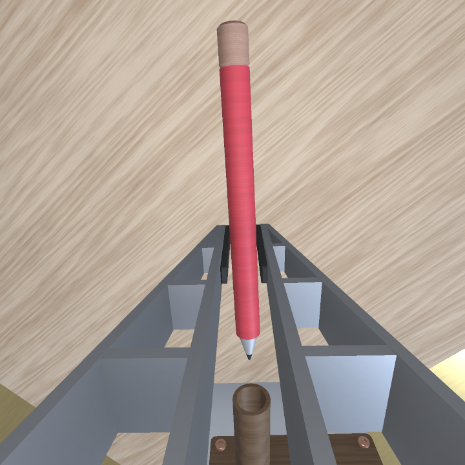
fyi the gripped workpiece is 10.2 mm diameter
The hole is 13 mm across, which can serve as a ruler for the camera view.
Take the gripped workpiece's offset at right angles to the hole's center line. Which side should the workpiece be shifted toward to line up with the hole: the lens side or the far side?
the lens side
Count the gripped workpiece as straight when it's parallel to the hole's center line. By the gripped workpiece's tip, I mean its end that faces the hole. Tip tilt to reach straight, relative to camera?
5° away from the camera.
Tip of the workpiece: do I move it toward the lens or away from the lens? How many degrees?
Away from the lens, 5°
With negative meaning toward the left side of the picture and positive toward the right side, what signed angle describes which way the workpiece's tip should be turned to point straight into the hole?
-2°
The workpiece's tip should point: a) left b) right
a
